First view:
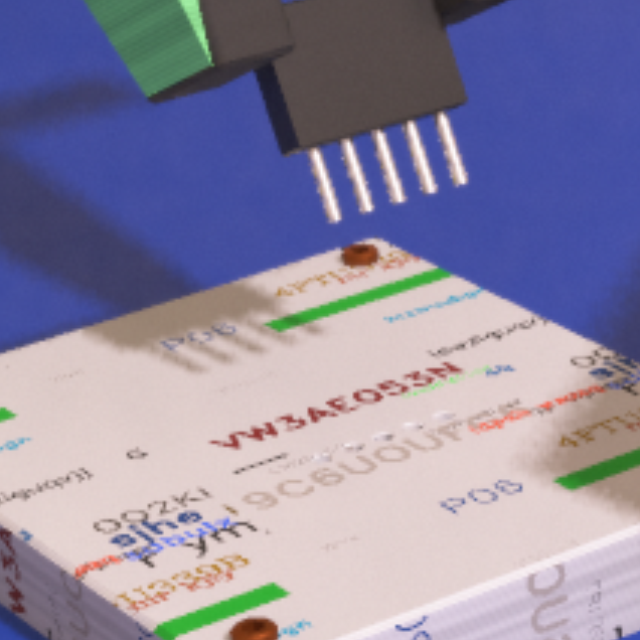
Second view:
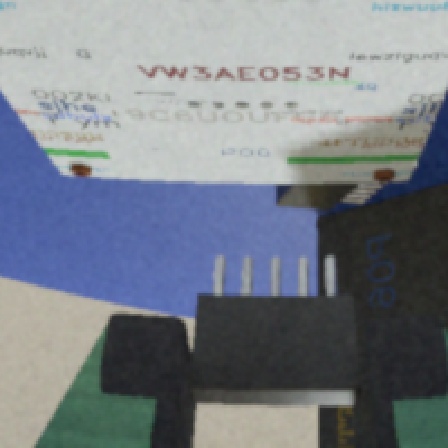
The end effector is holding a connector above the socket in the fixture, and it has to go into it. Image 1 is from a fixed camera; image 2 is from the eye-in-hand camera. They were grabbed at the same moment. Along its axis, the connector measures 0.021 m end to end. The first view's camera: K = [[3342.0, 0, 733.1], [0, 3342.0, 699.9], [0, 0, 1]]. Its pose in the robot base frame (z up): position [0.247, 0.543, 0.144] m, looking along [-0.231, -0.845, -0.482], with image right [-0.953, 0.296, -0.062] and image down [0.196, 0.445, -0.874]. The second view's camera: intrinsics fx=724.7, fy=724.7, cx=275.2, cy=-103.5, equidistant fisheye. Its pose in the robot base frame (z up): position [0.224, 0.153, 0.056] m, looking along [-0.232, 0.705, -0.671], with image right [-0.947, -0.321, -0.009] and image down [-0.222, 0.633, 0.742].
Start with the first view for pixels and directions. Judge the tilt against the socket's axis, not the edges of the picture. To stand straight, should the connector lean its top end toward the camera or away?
toward
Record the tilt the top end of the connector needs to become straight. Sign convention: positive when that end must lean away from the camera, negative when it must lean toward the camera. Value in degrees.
-21°
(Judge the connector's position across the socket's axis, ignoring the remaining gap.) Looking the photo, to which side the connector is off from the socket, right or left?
Right
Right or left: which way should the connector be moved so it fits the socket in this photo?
left
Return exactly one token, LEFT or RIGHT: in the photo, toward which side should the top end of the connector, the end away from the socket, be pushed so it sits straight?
RIGHT
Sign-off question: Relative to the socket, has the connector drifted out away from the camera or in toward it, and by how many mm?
Out away from the camera, 2.7 mm
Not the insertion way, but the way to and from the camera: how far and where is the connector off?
2.7 mm too far from the camera
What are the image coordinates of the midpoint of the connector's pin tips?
(399, 202)
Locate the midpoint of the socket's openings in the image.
(383, 436)
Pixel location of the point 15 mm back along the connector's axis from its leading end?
(350, 49)
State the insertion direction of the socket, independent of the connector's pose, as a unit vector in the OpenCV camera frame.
[0.06, 0.87, 0.48]
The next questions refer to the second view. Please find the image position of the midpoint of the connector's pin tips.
(275, 260)
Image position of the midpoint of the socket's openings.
(241, 105)
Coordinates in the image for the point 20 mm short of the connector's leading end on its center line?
(274, 394)
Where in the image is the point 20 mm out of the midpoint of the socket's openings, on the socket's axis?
(237, 239)
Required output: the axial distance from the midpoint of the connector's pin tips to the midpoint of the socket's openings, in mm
22.8 mm
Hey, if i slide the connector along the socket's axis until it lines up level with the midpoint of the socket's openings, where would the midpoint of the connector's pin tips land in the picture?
(277, 104)
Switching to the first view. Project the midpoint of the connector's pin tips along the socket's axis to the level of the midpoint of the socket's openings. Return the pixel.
(424, 420)
